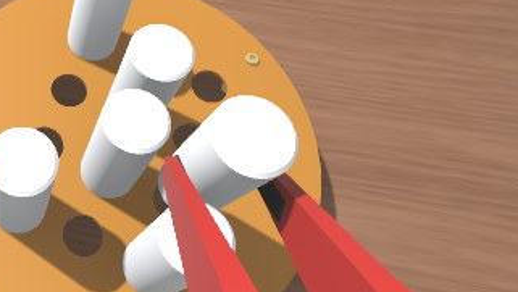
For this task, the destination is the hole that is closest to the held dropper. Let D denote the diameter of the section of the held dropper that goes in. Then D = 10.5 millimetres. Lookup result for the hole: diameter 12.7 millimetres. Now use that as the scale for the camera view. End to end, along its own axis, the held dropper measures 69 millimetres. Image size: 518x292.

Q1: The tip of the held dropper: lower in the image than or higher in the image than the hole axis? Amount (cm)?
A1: Lower, 0.15 cm
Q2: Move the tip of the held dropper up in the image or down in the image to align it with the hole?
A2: Up
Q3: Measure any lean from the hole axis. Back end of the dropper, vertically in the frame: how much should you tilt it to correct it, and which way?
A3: 2°, up
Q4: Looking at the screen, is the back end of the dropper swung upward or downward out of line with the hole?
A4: downward
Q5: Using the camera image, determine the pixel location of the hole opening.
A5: [172, 200]
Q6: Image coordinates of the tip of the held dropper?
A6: [166, 203]
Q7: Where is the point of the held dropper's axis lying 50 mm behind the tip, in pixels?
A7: [223, 159]
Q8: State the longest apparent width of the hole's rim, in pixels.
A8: 43 px
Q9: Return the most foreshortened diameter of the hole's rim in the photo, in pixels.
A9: 37 px
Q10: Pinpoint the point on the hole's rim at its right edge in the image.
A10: [192, 200]
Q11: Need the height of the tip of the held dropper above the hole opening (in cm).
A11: 0.17 cm
